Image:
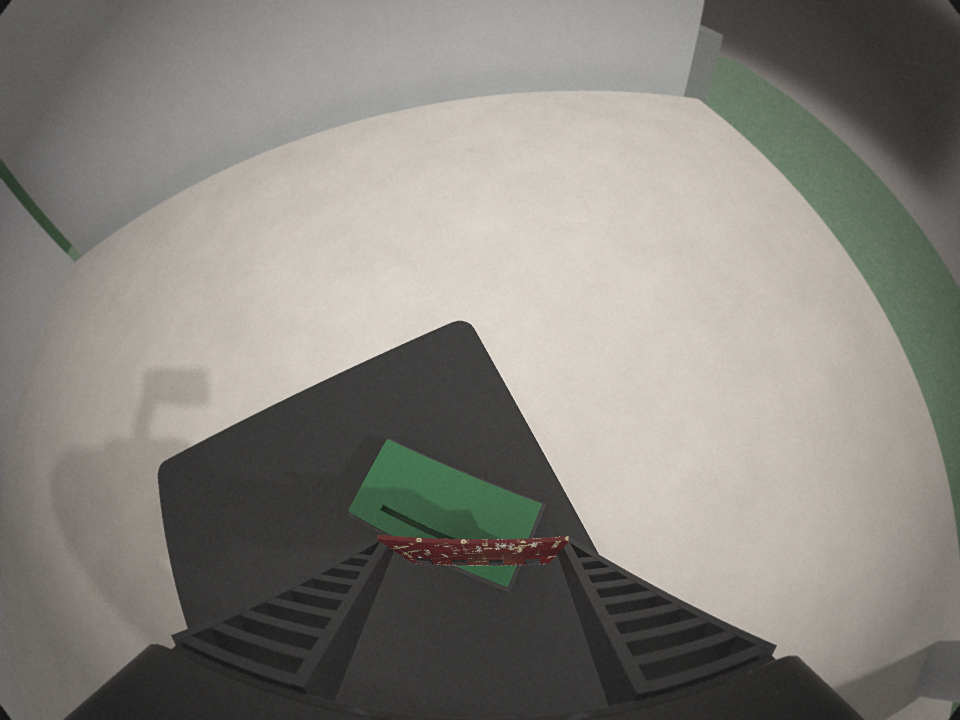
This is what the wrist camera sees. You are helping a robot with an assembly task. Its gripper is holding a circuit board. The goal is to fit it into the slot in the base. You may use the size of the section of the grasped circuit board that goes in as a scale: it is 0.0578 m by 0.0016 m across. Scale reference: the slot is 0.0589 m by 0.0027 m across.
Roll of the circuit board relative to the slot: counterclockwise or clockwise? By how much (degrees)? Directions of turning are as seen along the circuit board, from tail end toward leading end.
Counterclockwise, 23°
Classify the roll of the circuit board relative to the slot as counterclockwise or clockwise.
Counterclockwise
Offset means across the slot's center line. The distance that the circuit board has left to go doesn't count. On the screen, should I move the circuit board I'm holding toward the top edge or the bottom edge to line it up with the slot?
top
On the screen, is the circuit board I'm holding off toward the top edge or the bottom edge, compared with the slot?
bottom
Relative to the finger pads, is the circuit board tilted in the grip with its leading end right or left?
Right
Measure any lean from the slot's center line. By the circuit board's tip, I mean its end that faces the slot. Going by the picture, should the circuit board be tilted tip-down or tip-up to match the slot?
tip-up
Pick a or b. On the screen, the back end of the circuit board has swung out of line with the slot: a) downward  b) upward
b
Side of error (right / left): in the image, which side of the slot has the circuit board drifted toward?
Right
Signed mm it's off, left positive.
-18.6 mm
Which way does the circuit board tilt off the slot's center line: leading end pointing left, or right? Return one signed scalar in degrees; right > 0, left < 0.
1
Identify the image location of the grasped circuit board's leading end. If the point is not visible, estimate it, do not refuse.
(480, 564)
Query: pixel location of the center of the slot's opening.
(438, 535)
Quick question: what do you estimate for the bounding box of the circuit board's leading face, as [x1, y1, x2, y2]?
[415, 560, 546, 564]
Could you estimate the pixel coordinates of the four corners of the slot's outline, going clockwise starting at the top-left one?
(383, 504), (501, 558), (498, 564), (380, 509)
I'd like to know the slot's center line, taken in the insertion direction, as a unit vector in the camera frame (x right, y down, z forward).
[0.04, 0.53, 0.85]
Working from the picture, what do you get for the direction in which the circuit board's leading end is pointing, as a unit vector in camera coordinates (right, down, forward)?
[0.05, 0.64, 0.77]
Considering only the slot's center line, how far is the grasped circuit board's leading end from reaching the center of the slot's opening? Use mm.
Unclear when looking along the axis: probably 0 to 7 mm. A side view would settle it.
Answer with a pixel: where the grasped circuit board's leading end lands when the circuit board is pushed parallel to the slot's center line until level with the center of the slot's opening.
(480, 564)
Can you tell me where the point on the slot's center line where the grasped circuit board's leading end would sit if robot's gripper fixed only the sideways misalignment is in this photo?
(437, 534)
